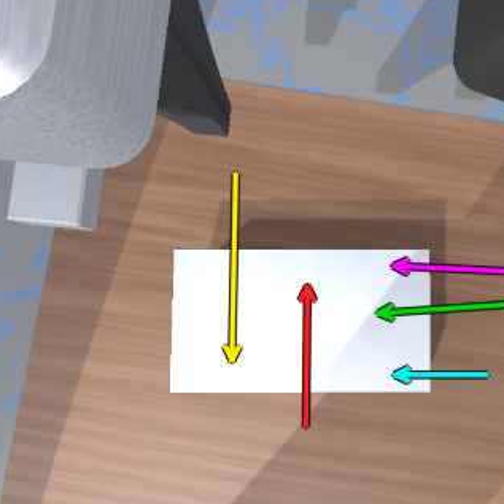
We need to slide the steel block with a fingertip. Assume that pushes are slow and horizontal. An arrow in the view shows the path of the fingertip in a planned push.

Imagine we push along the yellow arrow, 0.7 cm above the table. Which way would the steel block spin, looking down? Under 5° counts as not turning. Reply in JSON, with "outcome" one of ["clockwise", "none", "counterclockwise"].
{"outcome": "counterclockwise"}
